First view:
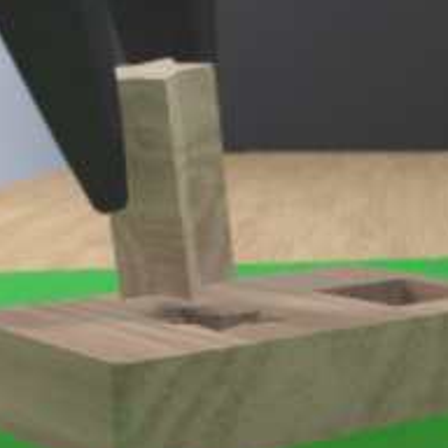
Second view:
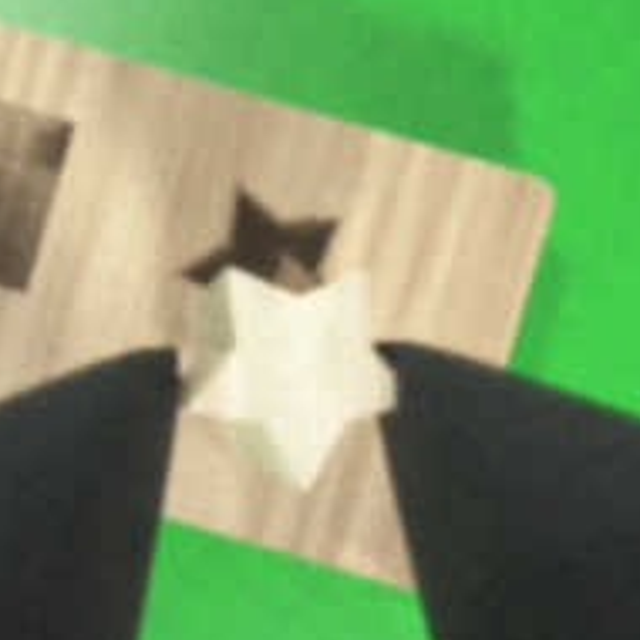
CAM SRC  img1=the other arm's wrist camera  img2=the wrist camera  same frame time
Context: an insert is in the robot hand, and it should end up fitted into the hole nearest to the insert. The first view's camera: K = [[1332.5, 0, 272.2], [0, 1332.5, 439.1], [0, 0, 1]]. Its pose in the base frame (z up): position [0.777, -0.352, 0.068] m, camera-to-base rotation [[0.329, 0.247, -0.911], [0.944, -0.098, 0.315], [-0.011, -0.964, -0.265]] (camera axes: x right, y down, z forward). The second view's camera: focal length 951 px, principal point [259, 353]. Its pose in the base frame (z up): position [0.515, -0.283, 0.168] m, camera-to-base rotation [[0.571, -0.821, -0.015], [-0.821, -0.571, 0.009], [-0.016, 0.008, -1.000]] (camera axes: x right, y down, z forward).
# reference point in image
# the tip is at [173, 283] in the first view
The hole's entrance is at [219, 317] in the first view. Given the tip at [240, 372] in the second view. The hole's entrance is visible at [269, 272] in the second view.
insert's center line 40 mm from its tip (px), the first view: [149, 88]
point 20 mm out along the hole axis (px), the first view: [217, 217]
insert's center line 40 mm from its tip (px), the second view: [296, 367]
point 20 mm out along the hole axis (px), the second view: [268, 260]
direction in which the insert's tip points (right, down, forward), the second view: [-0.17, 0.03, 0.98]
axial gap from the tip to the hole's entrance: 5 mm
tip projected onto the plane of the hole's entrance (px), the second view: [242, 371]
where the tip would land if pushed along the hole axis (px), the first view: [174, 307]
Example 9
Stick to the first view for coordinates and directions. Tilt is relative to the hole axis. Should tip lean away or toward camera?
toward
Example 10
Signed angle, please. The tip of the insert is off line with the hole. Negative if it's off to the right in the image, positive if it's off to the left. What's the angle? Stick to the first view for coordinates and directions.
-4.9°
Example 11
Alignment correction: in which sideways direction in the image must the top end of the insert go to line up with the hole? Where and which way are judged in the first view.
Right
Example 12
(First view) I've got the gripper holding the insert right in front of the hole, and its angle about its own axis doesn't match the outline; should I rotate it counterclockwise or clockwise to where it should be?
Rotate it 17.9° clockwise.
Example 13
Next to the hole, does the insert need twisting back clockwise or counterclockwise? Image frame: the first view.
clockwise
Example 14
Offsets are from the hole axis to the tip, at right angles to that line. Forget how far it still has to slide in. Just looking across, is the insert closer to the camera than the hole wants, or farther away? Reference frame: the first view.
farther away
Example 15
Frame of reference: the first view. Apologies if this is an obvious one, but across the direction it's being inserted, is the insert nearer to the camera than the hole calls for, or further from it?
further
